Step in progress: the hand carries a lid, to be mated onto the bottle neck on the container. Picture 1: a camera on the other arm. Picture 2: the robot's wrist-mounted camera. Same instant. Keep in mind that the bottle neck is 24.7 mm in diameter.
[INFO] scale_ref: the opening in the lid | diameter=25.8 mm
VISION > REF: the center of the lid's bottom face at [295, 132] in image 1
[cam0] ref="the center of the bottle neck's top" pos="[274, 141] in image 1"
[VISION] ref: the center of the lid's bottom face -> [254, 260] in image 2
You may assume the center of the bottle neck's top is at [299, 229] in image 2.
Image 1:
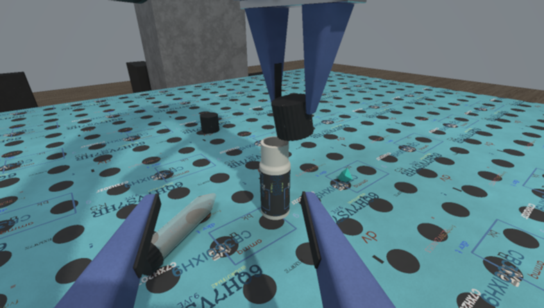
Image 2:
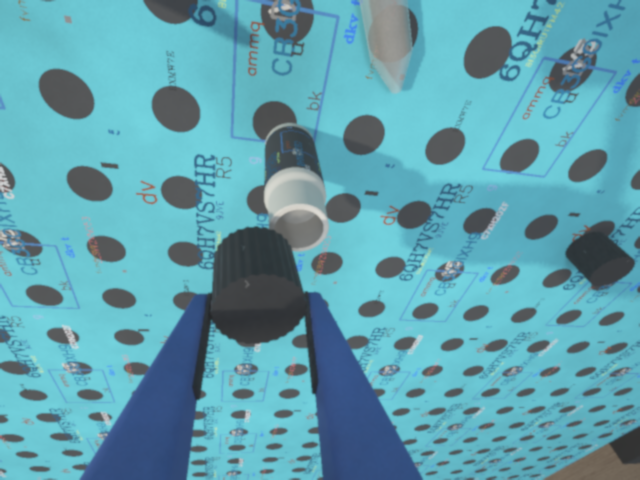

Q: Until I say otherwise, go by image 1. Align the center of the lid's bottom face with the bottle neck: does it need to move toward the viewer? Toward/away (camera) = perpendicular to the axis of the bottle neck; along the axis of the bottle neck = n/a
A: no
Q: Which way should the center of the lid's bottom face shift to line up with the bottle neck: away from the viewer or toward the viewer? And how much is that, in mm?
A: away, 8 mm
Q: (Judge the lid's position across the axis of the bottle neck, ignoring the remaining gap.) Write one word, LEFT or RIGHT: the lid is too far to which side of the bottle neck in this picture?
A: RIGHT
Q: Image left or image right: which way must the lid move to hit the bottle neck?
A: Image left
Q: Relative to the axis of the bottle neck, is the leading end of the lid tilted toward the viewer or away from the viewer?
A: away
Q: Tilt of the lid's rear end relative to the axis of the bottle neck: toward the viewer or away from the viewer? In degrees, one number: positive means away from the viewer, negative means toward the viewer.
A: -2
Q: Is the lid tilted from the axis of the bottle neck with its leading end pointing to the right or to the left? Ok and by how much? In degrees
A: right, 9°
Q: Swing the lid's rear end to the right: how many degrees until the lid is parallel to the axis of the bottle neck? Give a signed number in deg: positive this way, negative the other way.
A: 9
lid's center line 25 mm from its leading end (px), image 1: [290, 103]
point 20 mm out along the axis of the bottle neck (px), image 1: [274, 119]
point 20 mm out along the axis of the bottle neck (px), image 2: [302, 264]
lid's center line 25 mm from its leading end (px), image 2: [259, 304]
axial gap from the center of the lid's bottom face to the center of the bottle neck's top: 11 mm
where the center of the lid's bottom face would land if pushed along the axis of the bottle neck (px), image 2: [255, 241]
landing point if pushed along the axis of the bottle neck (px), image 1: [294, 145]
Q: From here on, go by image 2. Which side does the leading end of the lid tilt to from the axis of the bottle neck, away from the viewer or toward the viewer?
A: away
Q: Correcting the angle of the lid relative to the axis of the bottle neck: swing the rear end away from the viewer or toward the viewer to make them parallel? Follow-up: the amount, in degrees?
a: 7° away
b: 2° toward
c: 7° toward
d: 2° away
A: a
